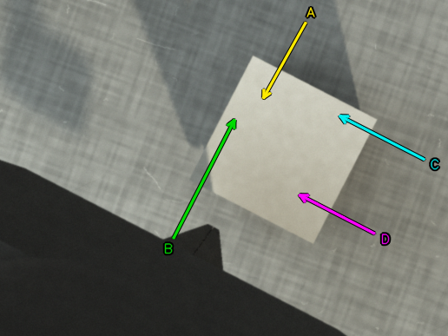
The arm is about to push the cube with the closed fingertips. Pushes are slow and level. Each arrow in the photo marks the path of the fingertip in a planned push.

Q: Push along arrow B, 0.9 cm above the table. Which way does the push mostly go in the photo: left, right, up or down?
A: up

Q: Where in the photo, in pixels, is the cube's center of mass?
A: [284, 145]

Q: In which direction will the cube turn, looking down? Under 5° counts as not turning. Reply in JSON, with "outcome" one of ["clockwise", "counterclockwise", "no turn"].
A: {"outcome": "clockwise"}
